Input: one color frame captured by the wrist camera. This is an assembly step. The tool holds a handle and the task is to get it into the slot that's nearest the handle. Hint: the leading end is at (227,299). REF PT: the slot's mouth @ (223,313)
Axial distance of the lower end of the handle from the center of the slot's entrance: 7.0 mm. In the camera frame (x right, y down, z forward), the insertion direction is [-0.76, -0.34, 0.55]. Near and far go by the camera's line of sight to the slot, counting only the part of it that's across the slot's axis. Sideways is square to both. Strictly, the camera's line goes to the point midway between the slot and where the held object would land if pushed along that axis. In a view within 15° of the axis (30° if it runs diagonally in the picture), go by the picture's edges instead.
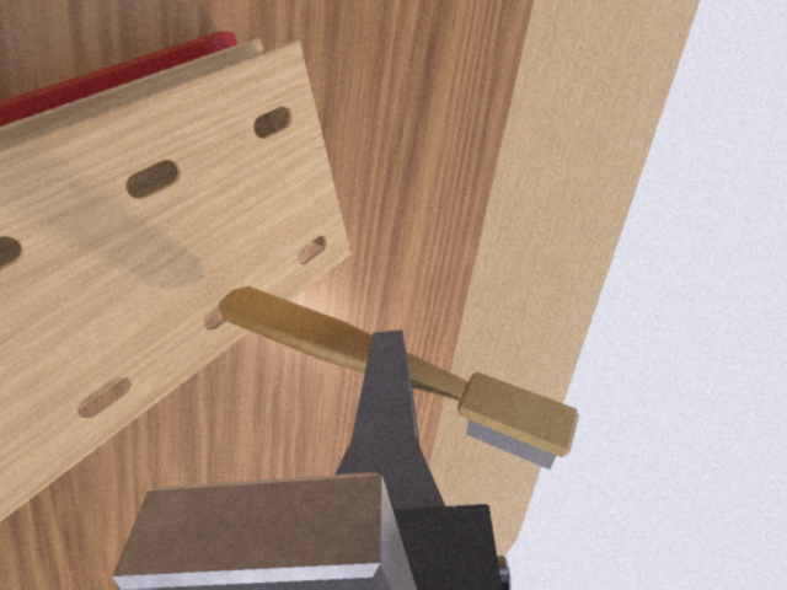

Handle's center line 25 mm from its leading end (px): (296,326)
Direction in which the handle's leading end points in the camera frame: [-0.89, -0.30, 0.34]
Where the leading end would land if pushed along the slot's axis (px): (214,291)
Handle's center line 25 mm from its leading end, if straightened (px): (280,331)
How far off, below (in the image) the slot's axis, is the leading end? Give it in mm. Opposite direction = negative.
-4.2
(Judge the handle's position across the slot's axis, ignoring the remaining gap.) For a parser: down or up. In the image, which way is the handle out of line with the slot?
up
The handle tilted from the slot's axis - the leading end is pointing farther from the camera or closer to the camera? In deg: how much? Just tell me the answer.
12 deg closer
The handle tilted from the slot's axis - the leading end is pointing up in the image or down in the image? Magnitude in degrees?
9 deg down
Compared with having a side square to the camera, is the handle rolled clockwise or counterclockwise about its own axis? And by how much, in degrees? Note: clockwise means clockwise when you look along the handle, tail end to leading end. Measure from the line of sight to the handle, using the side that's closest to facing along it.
33 deg clockwise
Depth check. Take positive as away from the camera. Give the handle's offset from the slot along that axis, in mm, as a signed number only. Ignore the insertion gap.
-7.6
